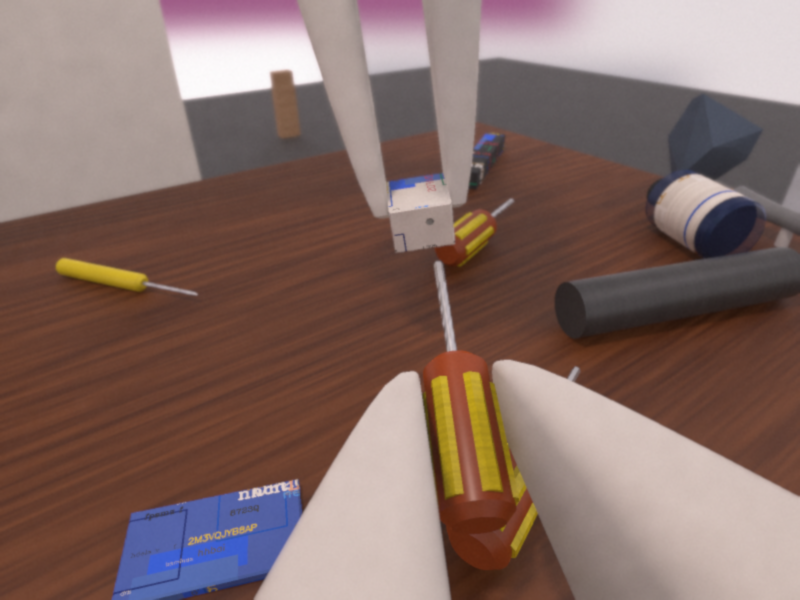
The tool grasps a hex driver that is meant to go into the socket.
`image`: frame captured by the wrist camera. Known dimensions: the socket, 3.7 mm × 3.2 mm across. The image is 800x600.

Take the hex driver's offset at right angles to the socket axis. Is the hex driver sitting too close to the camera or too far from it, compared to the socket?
Too far

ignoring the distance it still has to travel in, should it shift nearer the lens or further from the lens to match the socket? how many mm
nearer the lens, 2.6 mm

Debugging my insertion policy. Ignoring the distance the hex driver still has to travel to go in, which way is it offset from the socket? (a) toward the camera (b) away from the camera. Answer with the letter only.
b

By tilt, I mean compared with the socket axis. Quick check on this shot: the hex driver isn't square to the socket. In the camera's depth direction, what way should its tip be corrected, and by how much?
Away from the camera, 11°

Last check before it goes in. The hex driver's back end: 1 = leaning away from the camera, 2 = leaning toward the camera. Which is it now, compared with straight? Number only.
1

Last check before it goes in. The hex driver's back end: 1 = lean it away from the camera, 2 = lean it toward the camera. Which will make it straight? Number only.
2

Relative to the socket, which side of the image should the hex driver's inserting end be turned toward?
Left

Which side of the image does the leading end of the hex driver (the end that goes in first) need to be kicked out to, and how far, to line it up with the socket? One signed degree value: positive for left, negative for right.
2°

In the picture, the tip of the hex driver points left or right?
right
